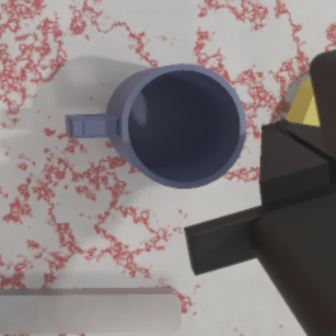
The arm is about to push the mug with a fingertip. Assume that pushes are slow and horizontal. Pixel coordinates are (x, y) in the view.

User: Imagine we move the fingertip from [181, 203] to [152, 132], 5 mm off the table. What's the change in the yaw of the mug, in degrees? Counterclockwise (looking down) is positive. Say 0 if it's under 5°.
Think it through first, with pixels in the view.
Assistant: In the view, it goes mostly up.
The center of mass is at [156, 122]. Projected to the push's height, it's at [148, 120].
The push's line passes through the center of mass.
Pushing up, through the center of mass, slides it with almost no turn.
Answer: 0
